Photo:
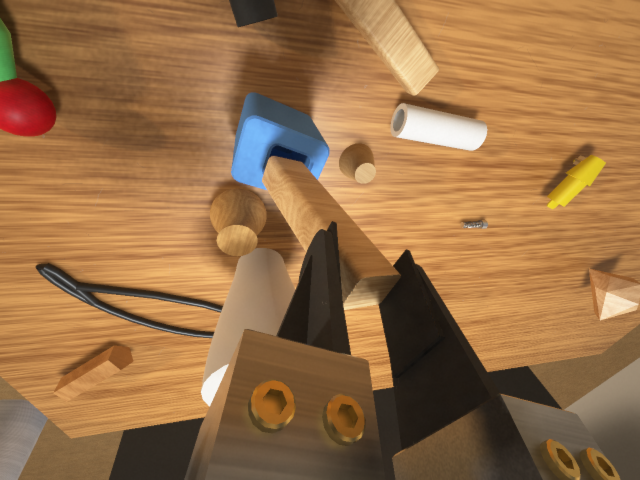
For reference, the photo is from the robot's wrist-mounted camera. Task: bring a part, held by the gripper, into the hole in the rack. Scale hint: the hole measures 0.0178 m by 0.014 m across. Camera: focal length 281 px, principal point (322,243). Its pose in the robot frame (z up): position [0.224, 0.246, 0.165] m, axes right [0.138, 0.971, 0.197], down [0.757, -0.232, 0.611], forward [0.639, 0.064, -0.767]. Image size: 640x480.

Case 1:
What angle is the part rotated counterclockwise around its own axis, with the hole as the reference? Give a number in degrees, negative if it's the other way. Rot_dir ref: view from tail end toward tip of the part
1
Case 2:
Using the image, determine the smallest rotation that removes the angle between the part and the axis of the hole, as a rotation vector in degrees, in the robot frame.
[14, -9, 0]
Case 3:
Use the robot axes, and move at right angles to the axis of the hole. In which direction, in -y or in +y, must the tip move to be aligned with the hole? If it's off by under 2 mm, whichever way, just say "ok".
+y
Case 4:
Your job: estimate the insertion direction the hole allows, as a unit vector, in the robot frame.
[0.00, 0.00, -1.00]
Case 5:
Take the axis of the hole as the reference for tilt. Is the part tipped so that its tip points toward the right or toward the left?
Its tip points toward the left.
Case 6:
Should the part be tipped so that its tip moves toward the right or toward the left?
Its tip should move toward the right.
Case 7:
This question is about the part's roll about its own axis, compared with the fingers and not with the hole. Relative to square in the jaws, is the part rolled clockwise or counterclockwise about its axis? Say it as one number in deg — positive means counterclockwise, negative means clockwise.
1
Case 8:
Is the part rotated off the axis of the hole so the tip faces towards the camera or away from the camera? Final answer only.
Towards
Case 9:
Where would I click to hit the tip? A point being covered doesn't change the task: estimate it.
(283,172)
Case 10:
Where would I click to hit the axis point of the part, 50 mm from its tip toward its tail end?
(340,250)
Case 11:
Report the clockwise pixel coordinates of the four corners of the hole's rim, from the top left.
(273,144), (312,158), (301,186), (263,174)
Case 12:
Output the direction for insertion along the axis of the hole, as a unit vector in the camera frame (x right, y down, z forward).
[-0.20, -0.61, 0.77]
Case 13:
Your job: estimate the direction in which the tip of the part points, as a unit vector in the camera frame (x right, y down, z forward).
[-0.45, -0.64, 0.62]
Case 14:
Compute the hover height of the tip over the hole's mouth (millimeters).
5 mm
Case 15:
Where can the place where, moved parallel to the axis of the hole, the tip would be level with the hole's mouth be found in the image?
(282,168)
